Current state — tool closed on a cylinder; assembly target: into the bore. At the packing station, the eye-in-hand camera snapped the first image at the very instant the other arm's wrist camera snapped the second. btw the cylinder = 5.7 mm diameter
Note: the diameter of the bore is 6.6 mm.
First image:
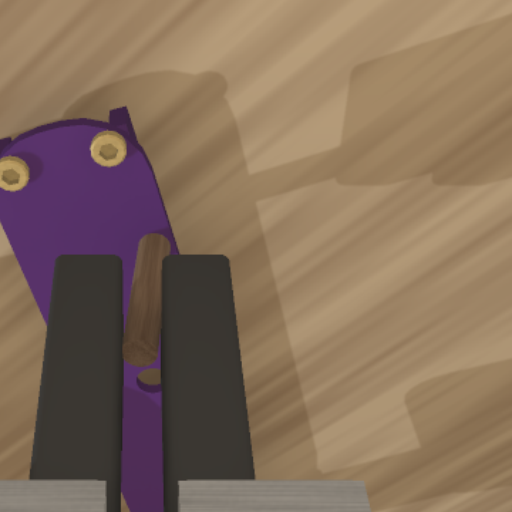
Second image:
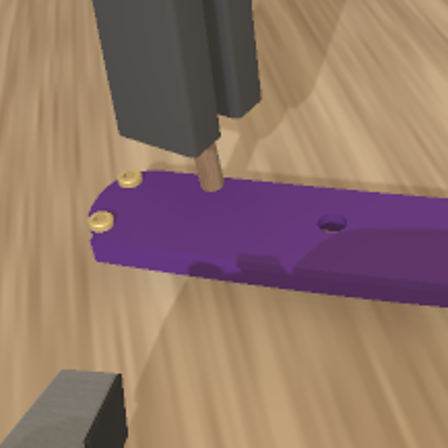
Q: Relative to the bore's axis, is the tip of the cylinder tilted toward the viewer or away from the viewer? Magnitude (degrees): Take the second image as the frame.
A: Away, 4°

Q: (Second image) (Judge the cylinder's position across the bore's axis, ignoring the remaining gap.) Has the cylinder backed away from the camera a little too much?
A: Yes

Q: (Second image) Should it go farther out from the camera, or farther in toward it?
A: Farther in toward the camera, 18.9 mm.
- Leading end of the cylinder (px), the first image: x=154, y=246
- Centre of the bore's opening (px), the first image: x=153, y=380
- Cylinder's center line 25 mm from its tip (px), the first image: x=141, y=337
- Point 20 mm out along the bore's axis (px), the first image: x=153, y=454
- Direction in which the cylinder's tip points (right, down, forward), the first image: [0.09, -0.64, 0.76]
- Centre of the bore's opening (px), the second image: x=332, y=222
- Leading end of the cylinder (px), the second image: x=212, y=183
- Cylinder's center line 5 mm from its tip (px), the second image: x=208, y=167
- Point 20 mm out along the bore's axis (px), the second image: x=327, y=148
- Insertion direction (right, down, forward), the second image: [0.06, 0.86, 0.51]
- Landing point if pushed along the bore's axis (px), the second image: x=212, y=185
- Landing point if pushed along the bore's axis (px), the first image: x=154, y=245
